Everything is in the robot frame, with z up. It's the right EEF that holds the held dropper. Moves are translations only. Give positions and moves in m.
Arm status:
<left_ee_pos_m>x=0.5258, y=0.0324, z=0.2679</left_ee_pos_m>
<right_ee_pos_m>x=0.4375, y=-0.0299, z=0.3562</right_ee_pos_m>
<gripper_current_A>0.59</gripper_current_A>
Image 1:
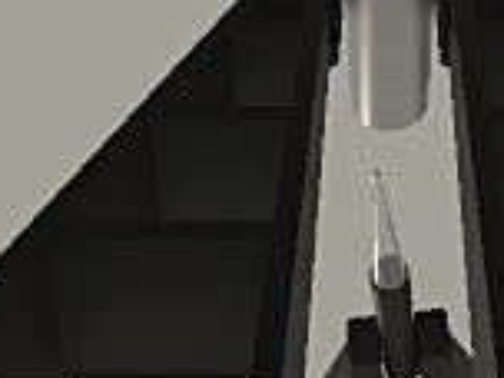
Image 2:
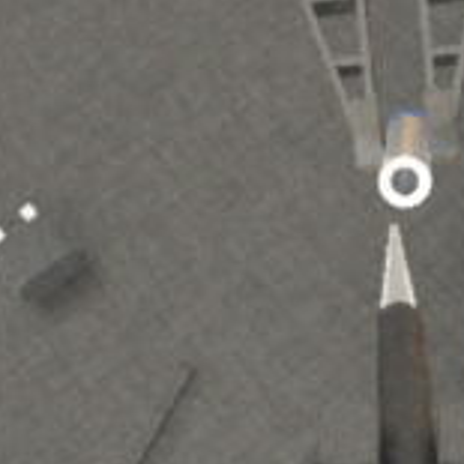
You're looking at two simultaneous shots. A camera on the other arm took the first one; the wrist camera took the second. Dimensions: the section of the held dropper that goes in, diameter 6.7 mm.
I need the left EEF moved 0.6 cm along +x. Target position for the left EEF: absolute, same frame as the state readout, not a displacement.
x=0.5318, y=0.0324, z=0.2679
